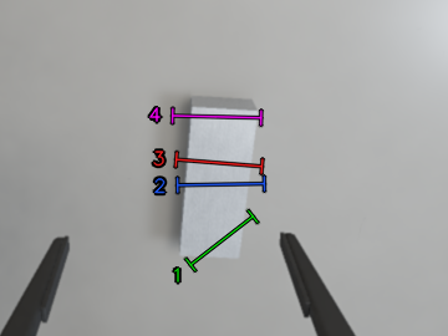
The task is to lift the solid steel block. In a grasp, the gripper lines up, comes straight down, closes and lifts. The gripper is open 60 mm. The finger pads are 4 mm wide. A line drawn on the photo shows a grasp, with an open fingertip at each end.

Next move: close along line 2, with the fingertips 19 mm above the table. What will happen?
It's held firmly, and lifts cleanly.
